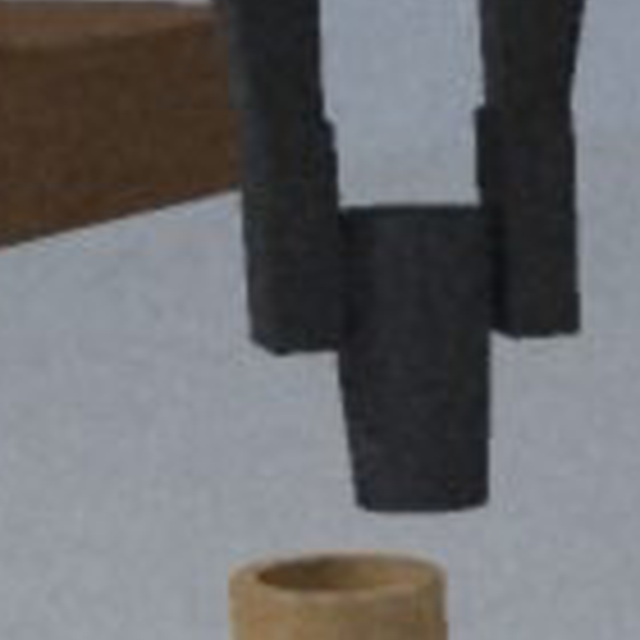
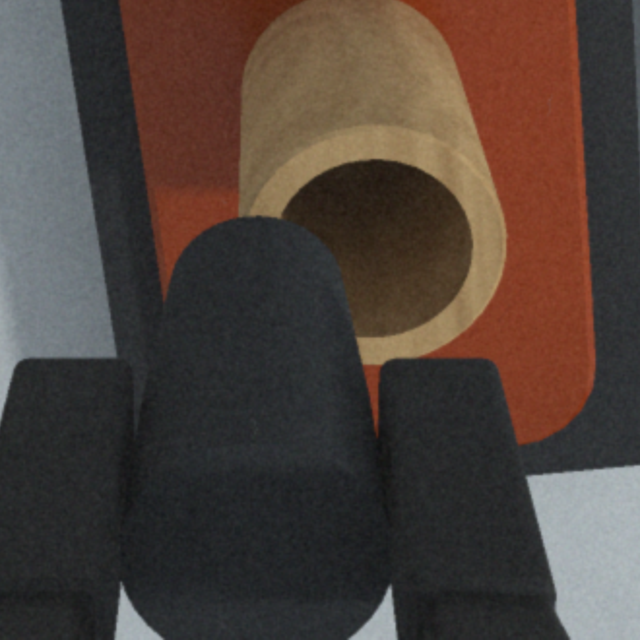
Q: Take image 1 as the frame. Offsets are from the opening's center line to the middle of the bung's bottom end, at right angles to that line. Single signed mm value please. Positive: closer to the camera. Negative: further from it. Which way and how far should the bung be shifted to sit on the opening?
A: 2.9
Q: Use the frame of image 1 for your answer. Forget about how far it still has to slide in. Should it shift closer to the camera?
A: Yes
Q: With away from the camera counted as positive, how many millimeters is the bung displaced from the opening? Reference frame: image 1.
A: 2.9 mm
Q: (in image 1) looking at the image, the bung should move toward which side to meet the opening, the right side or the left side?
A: the left side
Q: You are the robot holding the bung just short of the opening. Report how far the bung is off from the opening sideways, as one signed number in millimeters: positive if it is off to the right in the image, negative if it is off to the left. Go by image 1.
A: +9.7 mm
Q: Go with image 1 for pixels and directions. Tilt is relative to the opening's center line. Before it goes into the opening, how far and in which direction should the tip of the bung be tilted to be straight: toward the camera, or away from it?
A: 1.9° away from the camera
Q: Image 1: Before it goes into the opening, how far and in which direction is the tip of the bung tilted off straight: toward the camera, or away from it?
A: 1.9° toward the camera
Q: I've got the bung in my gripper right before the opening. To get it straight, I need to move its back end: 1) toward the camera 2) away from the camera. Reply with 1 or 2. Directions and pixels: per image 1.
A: 1
